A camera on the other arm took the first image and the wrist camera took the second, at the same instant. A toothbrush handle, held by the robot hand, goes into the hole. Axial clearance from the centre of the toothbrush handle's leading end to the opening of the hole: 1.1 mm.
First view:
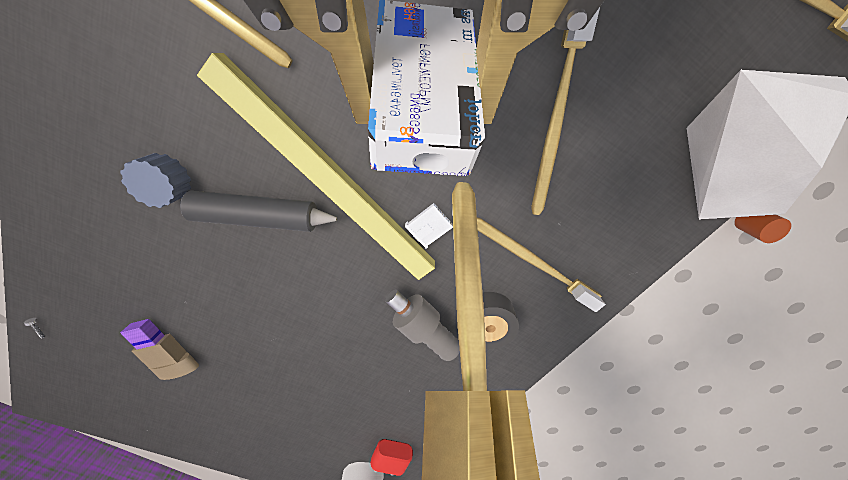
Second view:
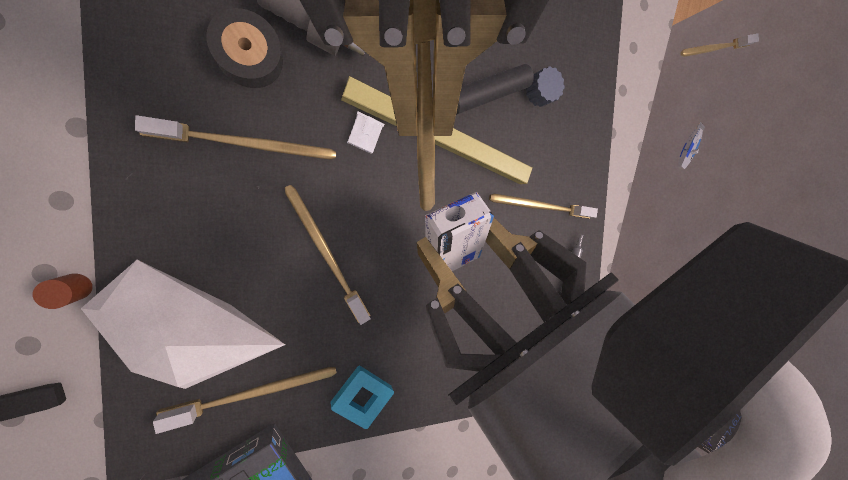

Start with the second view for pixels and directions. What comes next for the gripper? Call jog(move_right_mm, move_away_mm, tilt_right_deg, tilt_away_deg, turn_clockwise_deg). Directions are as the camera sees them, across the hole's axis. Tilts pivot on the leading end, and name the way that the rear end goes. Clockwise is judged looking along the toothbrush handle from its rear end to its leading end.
jog(15.7, -1.8, 0, 0, -8)

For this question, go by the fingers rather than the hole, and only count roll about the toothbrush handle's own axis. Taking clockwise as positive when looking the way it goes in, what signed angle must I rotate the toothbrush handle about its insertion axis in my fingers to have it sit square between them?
20°

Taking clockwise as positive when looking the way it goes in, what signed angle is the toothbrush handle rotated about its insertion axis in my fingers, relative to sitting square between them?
-20°
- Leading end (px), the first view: x=462, y=184
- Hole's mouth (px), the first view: x=430, y=162
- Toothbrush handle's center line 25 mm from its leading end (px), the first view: x=466, y=252
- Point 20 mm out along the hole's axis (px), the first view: x=431, y=218
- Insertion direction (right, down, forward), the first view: [0.00, -0.92, 0.40]
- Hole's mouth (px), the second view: x=455, y=213
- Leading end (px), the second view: x=427, y=208
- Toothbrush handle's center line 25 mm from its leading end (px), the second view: x=426, y=181
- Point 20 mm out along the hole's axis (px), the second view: x=457, y=193
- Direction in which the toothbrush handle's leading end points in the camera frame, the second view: [0.02, 0.44, 0.90]
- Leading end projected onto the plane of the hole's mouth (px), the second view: x=427, y=209
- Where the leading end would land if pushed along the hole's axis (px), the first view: x=462, y=182

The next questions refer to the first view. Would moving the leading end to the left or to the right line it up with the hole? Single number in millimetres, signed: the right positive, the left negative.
-10

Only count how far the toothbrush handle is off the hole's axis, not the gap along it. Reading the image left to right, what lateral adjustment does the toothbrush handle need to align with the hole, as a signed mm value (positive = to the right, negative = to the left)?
-10 mm
